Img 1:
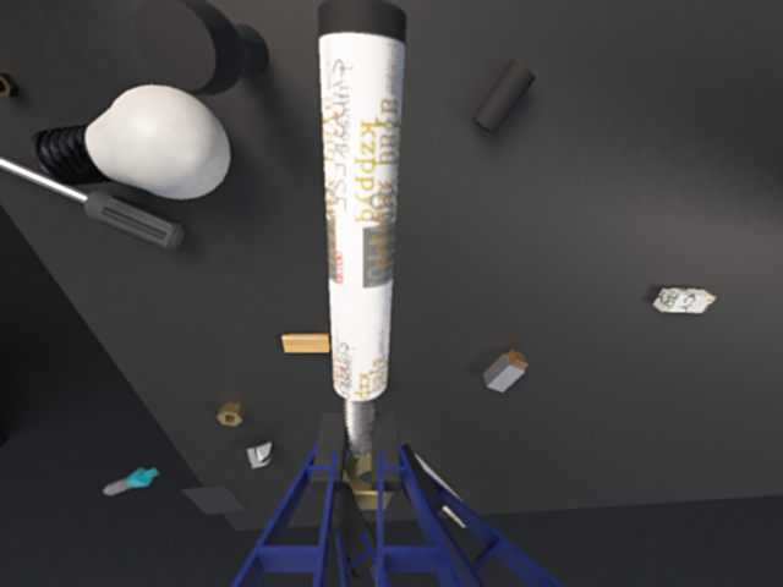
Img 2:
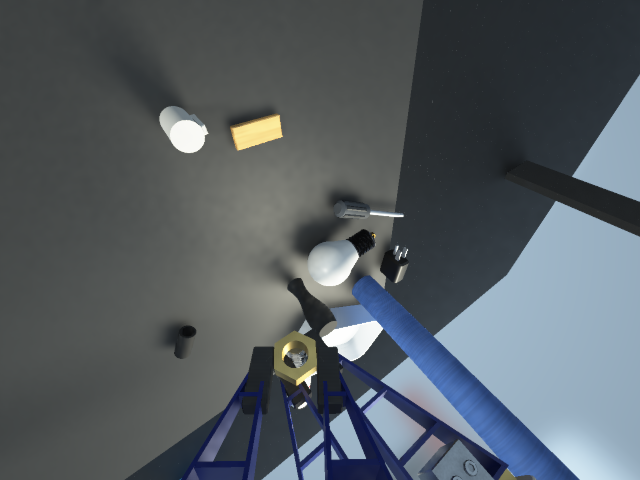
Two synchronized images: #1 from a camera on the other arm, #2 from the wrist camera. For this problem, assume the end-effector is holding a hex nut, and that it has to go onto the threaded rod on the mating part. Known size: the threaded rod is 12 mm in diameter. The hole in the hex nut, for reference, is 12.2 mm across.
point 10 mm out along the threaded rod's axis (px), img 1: (359, 461)
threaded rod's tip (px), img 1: (360, 445)
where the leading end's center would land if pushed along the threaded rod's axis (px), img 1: (371, 464)
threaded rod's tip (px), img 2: (295, 342)
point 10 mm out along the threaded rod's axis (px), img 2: (294, 335)
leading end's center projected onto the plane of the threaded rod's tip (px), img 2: (295, 362)
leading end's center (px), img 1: (371, 468)
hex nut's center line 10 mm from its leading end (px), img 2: (295, 354)
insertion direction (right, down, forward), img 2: [-0.05, 0.65, 0.76]
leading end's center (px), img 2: (295, 360)
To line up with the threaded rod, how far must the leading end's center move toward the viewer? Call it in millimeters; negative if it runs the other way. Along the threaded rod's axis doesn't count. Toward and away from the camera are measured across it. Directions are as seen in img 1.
-8.5
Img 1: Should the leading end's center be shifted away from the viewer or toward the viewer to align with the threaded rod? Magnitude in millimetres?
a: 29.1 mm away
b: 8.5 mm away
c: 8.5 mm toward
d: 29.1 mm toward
b
